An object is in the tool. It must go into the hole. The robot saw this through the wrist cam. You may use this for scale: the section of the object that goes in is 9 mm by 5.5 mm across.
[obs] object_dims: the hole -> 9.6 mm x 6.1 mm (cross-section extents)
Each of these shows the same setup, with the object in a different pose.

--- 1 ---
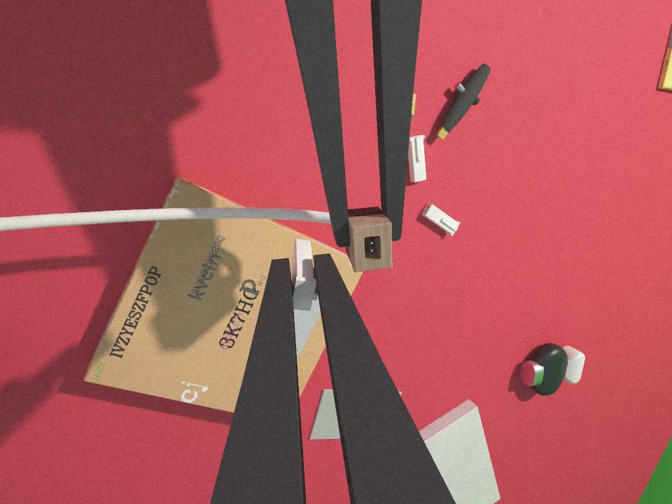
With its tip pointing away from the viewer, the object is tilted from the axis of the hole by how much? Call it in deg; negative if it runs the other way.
-7
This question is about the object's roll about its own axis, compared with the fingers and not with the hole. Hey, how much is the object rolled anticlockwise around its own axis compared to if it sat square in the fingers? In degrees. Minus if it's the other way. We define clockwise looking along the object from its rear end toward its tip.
-15

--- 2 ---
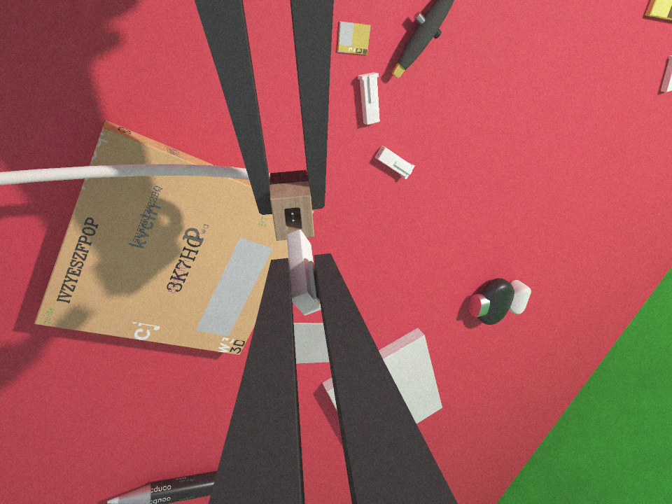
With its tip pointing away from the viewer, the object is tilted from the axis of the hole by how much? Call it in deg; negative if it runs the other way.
-12
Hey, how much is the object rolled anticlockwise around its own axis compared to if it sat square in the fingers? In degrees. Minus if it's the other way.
21

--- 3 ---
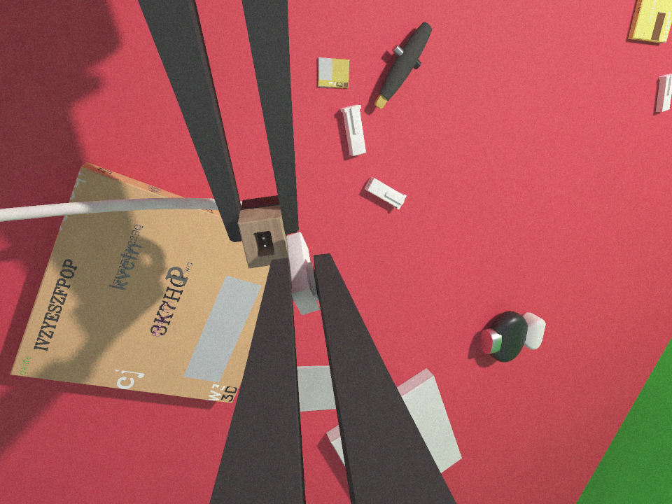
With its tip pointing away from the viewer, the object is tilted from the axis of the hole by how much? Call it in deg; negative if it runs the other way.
-14
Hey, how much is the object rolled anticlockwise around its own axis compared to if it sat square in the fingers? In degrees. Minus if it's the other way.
14

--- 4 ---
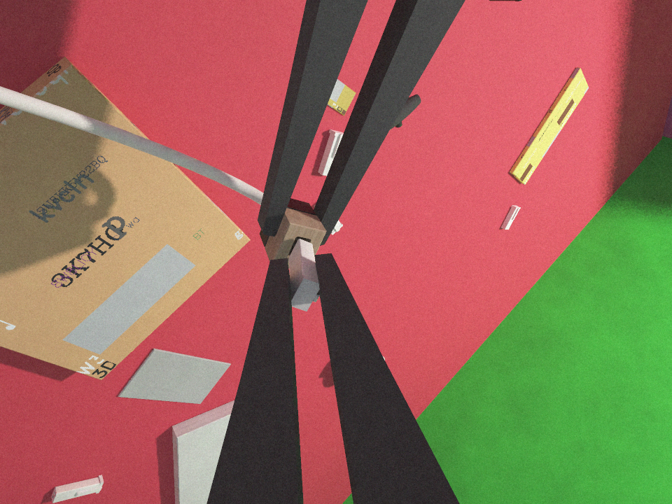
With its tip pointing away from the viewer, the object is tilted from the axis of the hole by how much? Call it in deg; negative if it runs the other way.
10
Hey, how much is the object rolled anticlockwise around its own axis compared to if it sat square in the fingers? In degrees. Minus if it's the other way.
-31
